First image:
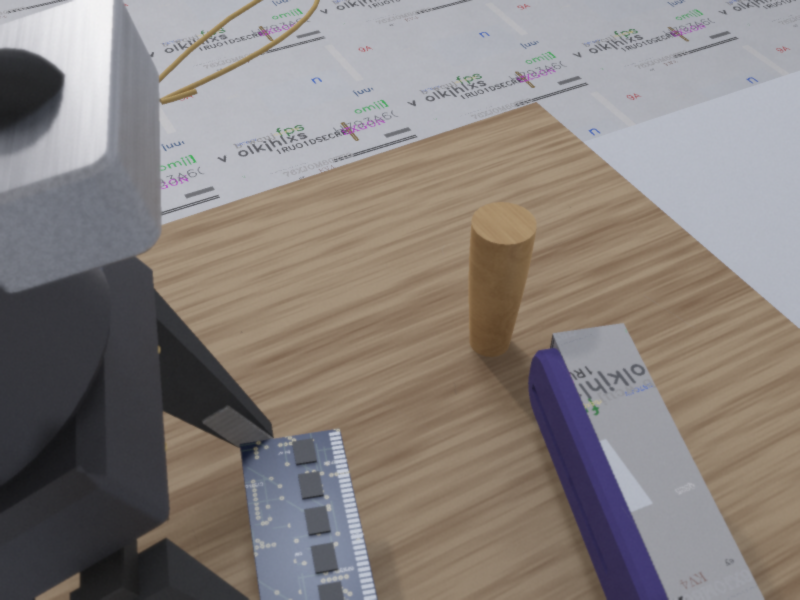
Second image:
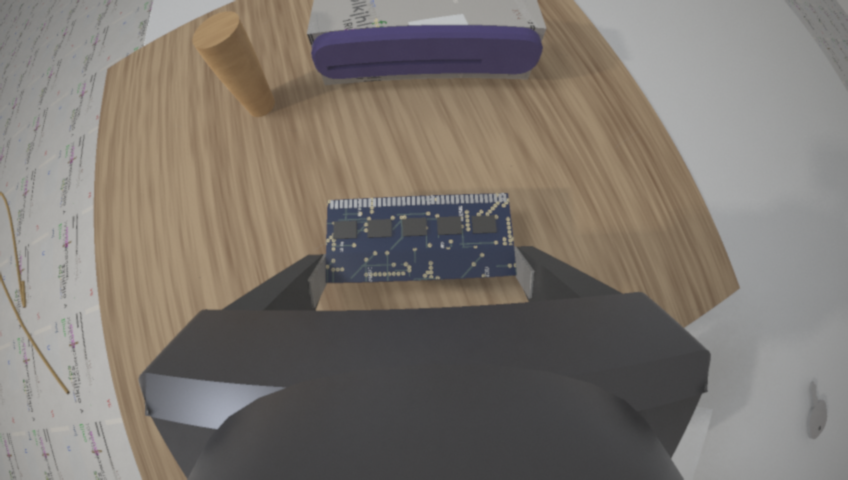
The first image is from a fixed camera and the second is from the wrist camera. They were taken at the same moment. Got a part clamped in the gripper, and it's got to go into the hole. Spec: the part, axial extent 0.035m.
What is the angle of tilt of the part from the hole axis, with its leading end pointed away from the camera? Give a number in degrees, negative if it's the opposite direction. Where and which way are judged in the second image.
0.0

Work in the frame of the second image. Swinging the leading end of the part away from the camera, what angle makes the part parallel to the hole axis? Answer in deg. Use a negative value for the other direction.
0.0

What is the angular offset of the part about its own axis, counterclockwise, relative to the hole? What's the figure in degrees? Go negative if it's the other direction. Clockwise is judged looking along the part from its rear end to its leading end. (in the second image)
0.0

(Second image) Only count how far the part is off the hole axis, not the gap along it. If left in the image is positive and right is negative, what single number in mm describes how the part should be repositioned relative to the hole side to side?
+4.5 mm

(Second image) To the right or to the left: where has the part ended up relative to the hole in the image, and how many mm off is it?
To the right, 4.5 mm

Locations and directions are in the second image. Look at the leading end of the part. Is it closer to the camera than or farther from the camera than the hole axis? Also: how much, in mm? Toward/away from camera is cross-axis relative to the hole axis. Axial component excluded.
Farther, 1.3 mm

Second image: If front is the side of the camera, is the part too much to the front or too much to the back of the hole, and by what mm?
Too much to the back, 1.3 mm.
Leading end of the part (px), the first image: [360, 520]
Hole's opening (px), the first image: [566, 471]
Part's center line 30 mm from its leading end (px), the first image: [267, 536]
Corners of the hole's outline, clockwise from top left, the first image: [533, 383], [607, 568], [605, 574], [532, 389]
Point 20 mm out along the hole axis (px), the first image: [509, 481]
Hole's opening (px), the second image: [403, 62]
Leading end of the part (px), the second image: [417, 196]
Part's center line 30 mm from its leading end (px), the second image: [420, 267]
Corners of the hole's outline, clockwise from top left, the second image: [326, 66], [481, 59], [480, 63], [327, 70]
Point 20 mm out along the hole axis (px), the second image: [404, 93]
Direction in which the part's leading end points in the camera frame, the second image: [-0.04, -0.96, 0.27]
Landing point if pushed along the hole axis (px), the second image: [412, 64]
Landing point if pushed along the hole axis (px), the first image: [570, 485]
